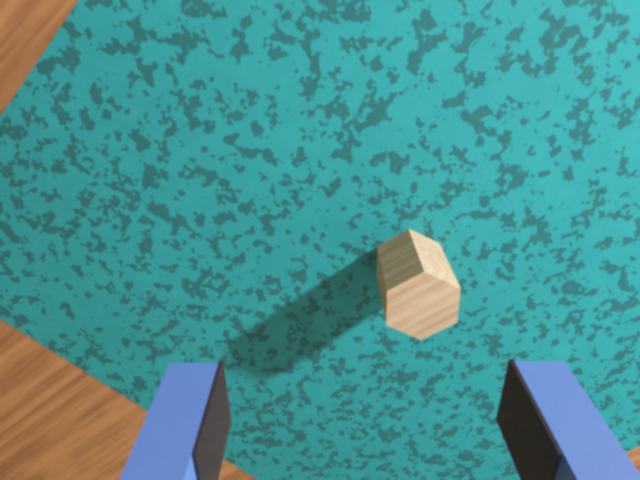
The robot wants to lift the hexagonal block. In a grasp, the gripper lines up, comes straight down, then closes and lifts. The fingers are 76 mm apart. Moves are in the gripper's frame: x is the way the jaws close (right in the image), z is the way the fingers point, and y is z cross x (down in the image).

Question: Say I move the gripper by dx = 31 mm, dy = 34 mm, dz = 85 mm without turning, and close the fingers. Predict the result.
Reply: It's held firmly, and lifts cleanly.

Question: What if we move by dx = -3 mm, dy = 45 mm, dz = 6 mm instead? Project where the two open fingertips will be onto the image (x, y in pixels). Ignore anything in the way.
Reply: (237, 477) and (465, 477)

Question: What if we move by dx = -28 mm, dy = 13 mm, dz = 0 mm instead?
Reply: (136, 425) and (397, 424)
